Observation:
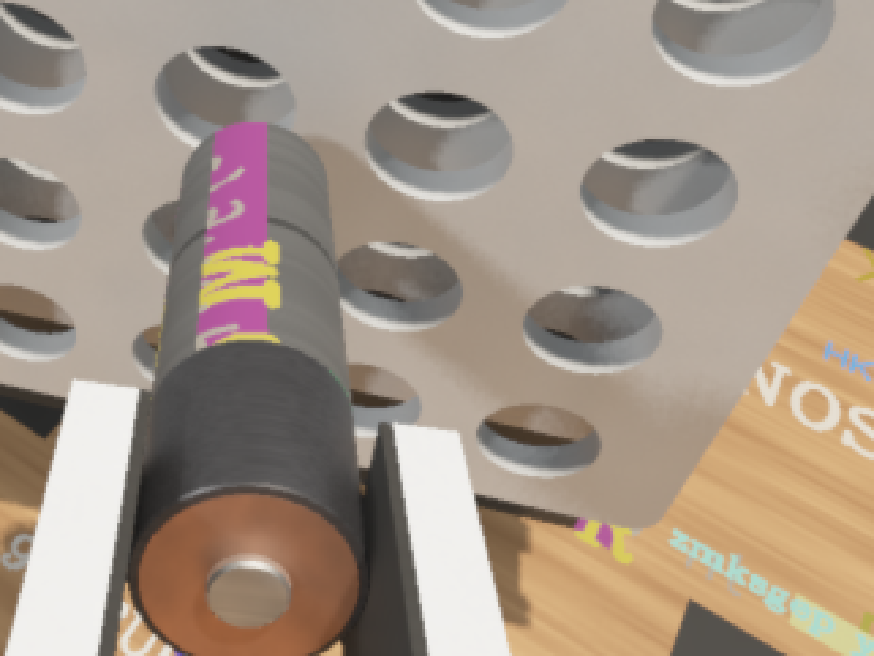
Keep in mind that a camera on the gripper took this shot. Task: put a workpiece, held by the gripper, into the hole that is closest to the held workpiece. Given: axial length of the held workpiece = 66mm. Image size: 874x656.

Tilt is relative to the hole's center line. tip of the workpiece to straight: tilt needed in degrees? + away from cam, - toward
-19°
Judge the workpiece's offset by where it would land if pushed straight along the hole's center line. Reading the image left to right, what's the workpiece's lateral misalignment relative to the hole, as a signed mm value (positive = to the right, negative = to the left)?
+6.5 mm
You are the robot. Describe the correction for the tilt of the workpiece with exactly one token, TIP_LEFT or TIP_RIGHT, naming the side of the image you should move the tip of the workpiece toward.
TIP_RIGHT
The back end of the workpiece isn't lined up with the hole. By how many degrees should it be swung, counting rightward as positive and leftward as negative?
-5°
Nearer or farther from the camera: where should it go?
nearer
